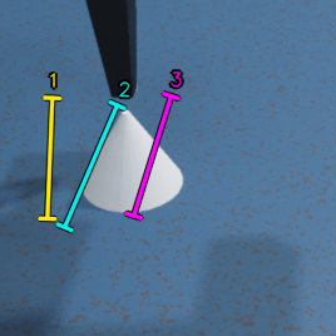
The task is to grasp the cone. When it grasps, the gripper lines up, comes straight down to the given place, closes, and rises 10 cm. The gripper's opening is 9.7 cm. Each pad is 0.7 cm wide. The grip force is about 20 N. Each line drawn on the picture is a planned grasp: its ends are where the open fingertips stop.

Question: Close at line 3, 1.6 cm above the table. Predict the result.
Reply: It slips out of the fingers as they lift.
